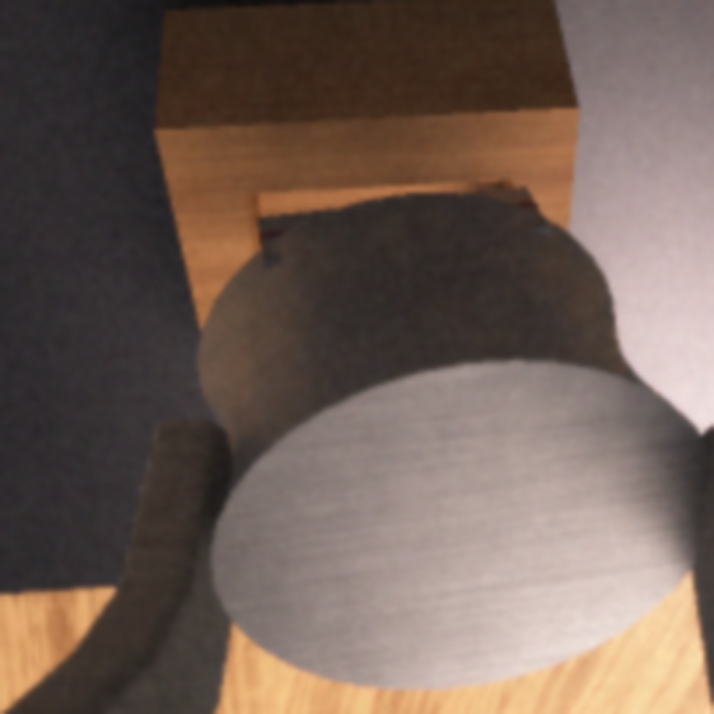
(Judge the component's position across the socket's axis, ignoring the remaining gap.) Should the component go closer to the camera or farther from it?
Farther
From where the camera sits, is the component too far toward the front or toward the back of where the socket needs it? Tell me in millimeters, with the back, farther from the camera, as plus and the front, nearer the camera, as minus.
-7 mm
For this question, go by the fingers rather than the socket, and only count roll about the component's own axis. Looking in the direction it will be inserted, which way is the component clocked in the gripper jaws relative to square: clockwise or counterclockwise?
Counterclockwise
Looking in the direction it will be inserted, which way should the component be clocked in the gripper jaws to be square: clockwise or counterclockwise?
Clockwise
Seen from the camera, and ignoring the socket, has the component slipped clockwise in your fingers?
No
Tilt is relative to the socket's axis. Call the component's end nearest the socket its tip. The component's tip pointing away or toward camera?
away
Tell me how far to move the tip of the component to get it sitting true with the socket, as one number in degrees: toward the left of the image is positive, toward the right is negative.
-6°
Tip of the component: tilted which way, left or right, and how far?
6° to the left
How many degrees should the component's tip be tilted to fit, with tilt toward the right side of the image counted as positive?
6°
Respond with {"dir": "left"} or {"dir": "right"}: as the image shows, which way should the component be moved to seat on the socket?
{"dir": "left"}
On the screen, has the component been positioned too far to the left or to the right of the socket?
It has been positioned too far to the right.
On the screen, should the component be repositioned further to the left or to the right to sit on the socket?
It should be repositioned further to the left.
